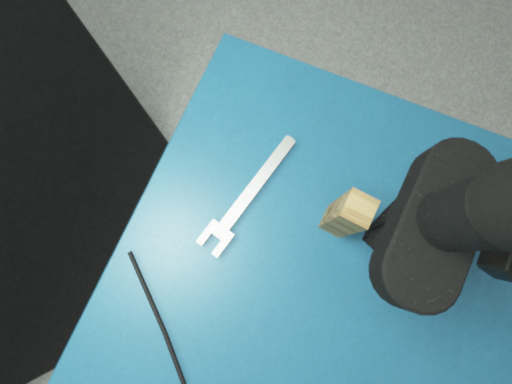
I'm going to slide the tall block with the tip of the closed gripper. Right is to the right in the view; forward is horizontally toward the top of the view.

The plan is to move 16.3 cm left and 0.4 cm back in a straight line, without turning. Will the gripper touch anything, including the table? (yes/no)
yes
